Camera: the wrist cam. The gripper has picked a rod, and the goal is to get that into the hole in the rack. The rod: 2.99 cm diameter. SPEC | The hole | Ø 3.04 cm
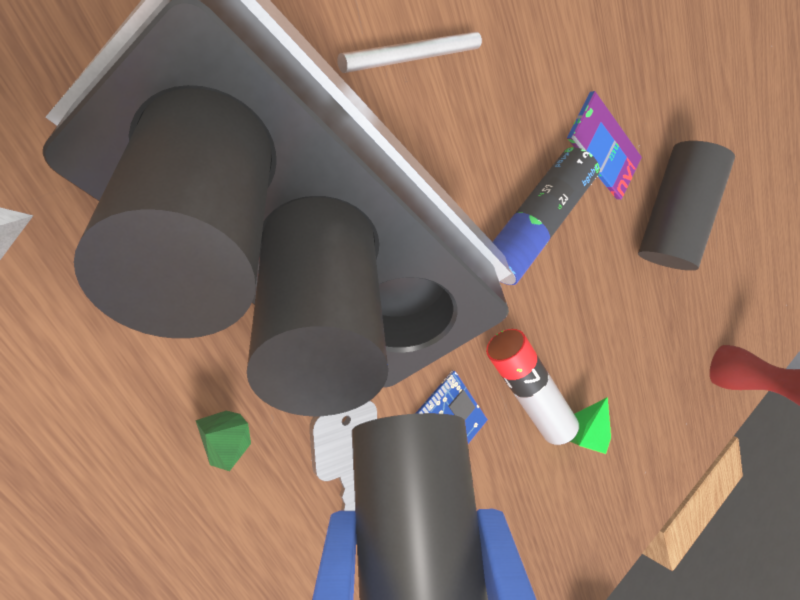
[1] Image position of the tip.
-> [408, 427]

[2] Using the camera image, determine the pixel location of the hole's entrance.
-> [405, 317]

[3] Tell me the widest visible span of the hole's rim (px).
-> 98

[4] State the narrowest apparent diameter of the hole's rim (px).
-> 69

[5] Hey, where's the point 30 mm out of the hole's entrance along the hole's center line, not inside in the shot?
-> [417, 395]

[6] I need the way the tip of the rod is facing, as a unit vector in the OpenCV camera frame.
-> [-0.08, -0.91, 0.41]

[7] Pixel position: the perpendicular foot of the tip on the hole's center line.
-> [420, 419]

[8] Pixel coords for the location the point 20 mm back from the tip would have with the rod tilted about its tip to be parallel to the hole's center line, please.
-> [417, 498]

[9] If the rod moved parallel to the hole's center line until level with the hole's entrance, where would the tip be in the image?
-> [394, 324]

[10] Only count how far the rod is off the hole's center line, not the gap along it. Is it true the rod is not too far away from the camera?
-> No

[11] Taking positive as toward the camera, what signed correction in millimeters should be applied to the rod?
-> +2.7 mm

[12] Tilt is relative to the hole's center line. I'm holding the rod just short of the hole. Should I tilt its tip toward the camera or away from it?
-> Away from the camera.

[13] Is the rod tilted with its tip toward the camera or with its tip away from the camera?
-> It's tilted 22.0° with its tip toward the camera.

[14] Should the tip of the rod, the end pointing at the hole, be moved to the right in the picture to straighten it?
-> No
